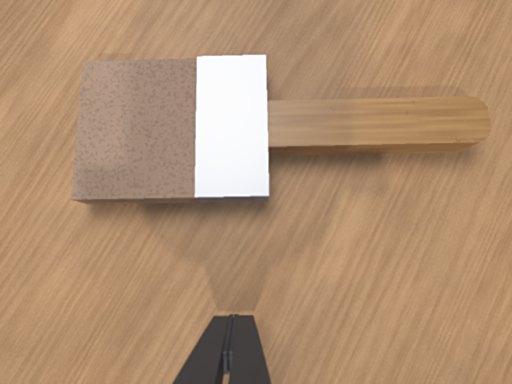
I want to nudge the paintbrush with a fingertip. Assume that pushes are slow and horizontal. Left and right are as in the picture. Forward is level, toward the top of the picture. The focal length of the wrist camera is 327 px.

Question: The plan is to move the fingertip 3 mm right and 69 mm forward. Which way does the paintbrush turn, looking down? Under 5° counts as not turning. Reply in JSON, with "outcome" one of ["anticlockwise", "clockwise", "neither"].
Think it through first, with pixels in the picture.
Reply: The push goes from [234, 322] to [243, 133].
In the picture, it goes mostly up.
The center of mass is at [241, 129].
The push's line passes through the center of mass.
Pushing up, through the center of mass, slides it with almost no turn.
Answer: {"outcome": "neither"}

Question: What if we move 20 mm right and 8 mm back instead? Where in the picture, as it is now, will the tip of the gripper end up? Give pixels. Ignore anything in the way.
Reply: [291, 347]

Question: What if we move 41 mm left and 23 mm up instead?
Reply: [81, 339]
